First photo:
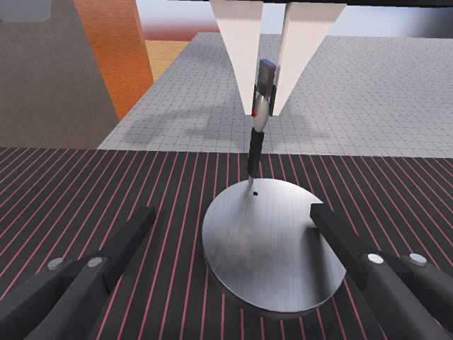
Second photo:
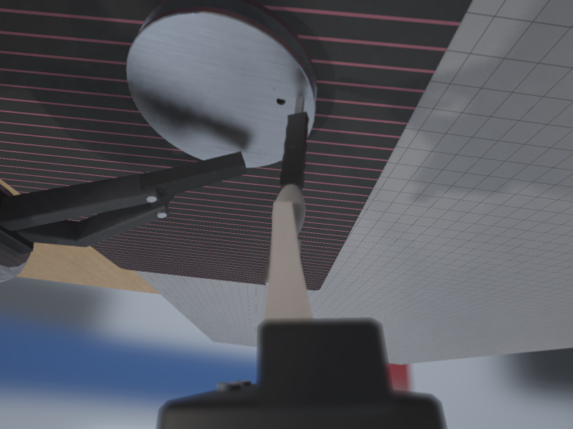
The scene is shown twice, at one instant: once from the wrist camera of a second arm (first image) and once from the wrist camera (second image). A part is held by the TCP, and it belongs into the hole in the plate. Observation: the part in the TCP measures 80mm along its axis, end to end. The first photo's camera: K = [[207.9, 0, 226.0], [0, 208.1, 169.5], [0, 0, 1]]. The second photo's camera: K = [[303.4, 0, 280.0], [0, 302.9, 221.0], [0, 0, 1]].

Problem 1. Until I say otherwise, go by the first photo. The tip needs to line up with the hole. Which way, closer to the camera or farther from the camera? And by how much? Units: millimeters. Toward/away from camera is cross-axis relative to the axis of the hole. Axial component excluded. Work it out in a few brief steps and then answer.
The first photo: tip at (250, 184), hole at (255, 193)
The second photo: tip at (300, 97), hole at (280, 101)
Let g be the gap along the axis, d the offset away from the first photo's camera, and s the offset to the right in the first photo
s ≈ -4.2 mm
In the first photo it looks 5.8 mm out along the axis: 0.66 g + 0.76 d + 0.02 s = 5.8
In the second photo it looks 7.9 mm across the axis (right is positive): 1.0 d - 0.07 s = 7.9
Solving: g = 0.2 mm, d = 7.6 mm
Final answer: 7.6 mm closer
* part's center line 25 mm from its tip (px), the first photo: (254, 157)
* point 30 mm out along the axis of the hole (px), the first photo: (260, 160)
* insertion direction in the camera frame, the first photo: [-0.01, 0.73, 0.69]
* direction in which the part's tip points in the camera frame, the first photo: [-0.02, 0.73, 0.68]
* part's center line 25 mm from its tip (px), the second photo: (295, 143)
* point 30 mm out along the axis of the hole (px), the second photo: (272, 155)
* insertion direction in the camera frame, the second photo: [0.11, -0.88, 0.47]
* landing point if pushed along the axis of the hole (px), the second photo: (300, 97)
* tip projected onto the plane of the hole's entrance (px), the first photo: (250, 184)
